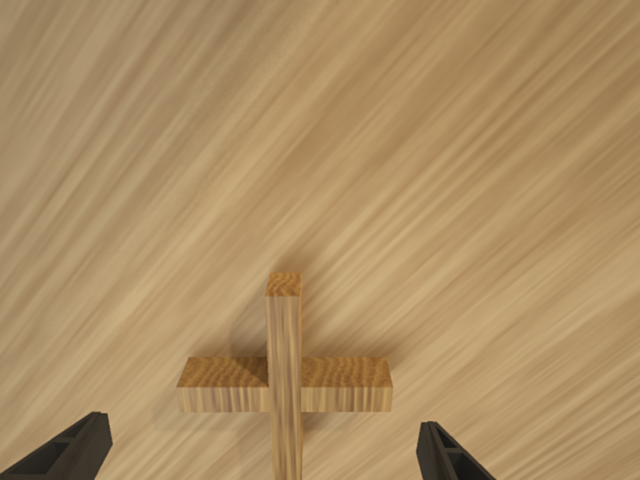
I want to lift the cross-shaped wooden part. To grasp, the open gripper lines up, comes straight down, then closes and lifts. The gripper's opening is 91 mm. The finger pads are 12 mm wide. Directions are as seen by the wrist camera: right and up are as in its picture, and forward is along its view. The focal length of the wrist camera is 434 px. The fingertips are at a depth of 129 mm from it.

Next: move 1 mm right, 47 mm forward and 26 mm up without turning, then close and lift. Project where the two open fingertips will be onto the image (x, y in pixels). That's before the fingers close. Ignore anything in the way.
(169, 313) and (394, 321)

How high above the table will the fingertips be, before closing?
26 mm

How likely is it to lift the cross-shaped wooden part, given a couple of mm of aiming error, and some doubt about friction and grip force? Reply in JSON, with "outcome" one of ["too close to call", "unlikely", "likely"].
{"outcome": "unlikely"}

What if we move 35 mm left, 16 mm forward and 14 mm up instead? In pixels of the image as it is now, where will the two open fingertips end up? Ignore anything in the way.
(29, 365) and (304, 373)

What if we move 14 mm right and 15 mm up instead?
(157, 375) and (463, 385)
